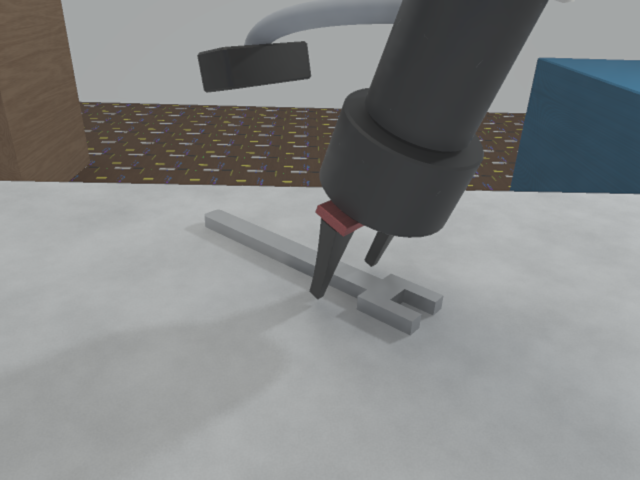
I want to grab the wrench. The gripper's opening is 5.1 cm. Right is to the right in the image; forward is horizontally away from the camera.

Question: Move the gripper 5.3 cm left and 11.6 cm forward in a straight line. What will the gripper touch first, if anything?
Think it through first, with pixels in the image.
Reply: Path of the gripper's tip: (344, 277) to (277, 206)
Height above the table: 0.6 cm to 0.6 cm
After 4.5 cm, a finger hits the wrench at (289, 256).
Answer: The wrench
